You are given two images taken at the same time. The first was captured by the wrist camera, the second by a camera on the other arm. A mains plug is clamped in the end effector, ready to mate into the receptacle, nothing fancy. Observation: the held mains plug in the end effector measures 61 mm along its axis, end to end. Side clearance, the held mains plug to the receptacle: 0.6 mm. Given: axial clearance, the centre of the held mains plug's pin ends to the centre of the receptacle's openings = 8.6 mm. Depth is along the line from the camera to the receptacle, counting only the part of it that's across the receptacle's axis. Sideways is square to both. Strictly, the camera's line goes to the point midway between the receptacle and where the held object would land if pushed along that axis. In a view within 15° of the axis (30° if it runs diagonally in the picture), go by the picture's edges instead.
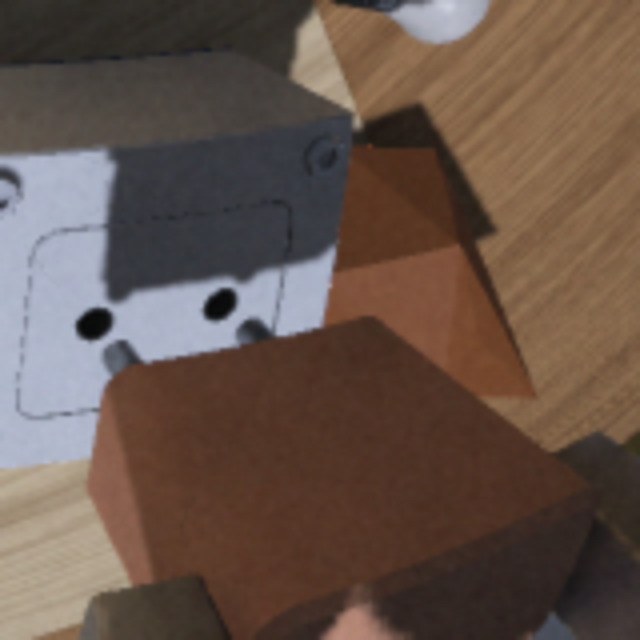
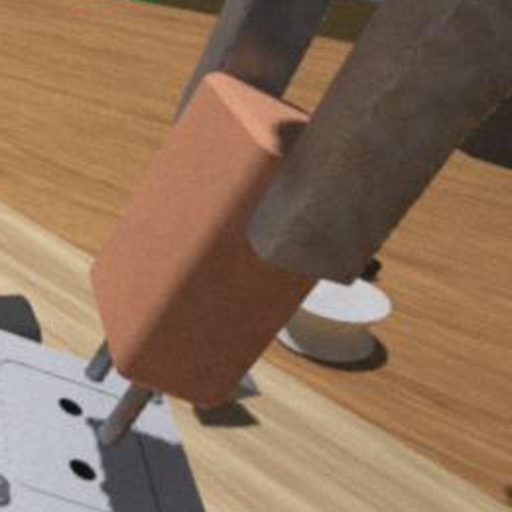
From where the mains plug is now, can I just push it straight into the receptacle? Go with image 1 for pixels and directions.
Yes. It's lined up and straight, so guide it straight in.
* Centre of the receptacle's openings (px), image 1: x=159, y=315
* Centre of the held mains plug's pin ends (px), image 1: x=183, y=341
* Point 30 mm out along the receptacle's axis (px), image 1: x=248, y=428
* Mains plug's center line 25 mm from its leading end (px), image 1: x=264, y=441
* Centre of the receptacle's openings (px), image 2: x=76, y=437
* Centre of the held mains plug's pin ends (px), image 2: x=99, y=407
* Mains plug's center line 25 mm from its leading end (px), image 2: x=168, y=305
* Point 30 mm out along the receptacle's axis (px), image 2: x=154, y=319
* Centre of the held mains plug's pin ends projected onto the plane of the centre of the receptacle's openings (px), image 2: x=78, y=438
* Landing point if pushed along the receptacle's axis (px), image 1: x=161, y=312
